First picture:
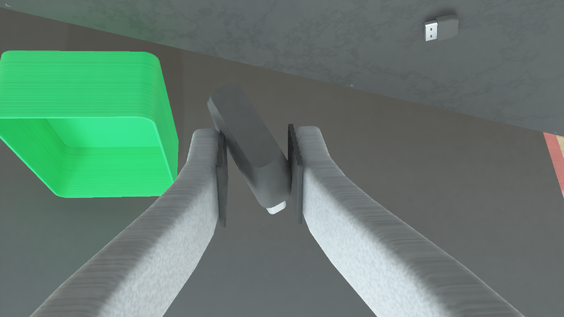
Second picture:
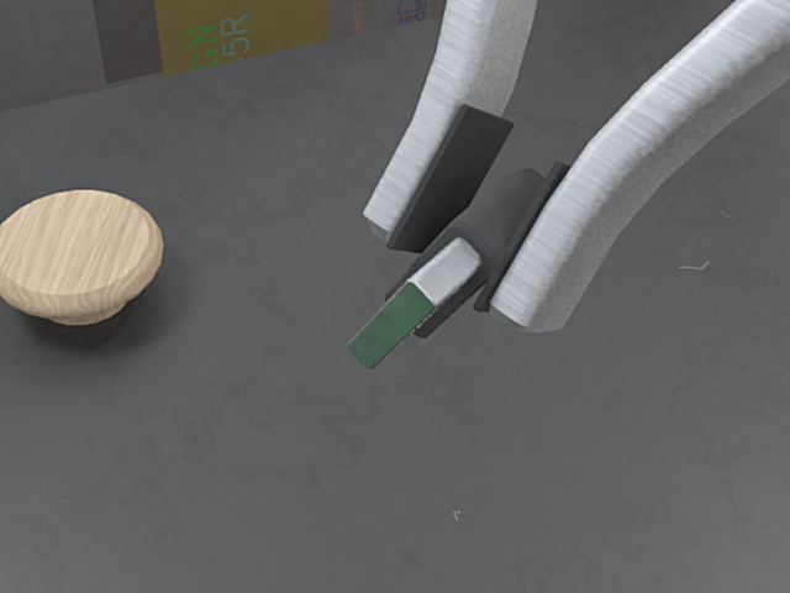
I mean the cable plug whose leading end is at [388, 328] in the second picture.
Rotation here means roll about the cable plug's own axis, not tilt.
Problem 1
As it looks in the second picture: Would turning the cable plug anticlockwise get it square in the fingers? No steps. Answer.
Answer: Yes

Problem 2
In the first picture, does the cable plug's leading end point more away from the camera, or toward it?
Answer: Away

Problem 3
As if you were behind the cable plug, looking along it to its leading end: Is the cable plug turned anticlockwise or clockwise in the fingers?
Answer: Anticlockwise

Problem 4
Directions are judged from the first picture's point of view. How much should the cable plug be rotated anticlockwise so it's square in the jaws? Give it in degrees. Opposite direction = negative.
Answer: -26.6

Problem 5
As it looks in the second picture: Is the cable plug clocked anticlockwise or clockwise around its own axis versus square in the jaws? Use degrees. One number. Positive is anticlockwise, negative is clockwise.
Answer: -26.6

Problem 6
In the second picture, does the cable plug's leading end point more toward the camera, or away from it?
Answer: Toward
